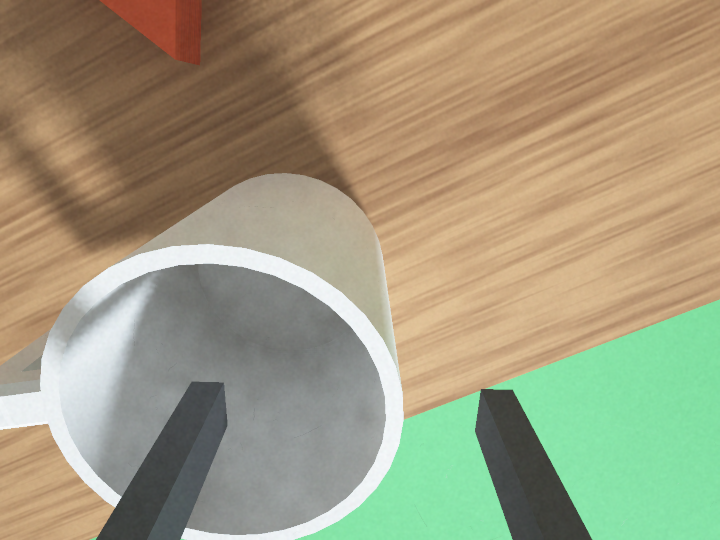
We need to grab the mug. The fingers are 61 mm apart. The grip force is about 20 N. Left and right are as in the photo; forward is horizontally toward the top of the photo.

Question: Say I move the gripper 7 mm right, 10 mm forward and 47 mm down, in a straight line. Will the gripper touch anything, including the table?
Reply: No.

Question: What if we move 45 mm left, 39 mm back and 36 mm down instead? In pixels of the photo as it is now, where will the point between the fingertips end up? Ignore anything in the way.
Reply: (224, 434)

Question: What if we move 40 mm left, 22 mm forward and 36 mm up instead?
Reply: (82, 432)
